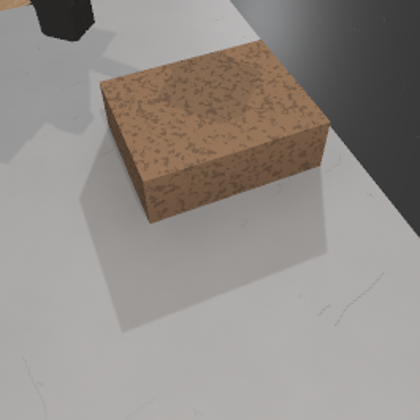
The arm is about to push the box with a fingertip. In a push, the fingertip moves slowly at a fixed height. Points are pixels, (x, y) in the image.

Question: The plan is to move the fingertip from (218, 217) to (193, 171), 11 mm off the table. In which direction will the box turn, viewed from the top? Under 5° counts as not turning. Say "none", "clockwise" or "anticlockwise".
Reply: clockwise
